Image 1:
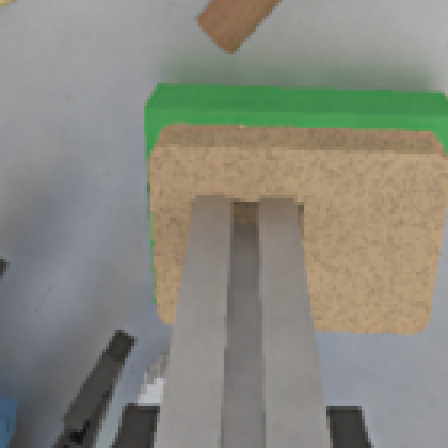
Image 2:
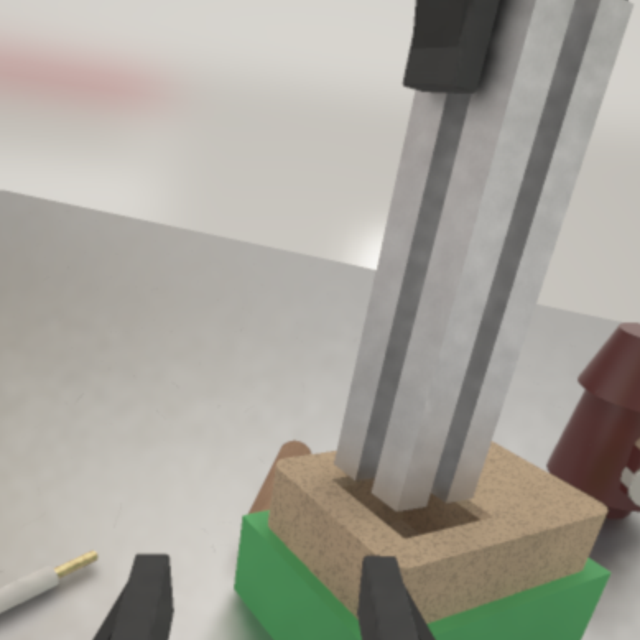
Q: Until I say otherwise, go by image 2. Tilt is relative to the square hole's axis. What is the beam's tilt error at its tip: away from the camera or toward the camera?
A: The tip is off by 3° toward the camera.
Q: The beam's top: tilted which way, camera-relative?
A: Away from the camera.
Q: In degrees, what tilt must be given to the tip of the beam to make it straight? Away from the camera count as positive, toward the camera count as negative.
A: +3°
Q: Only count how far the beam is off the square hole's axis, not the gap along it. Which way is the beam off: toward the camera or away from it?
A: Away from the camera, 3.2 mm.
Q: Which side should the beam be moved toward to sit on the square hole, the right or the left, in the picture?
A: right
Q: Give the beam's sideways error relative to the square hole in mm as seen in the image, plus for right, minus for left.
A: -3.8 mm
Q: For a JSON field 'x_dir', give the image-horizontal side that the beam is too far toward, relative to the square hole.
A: left
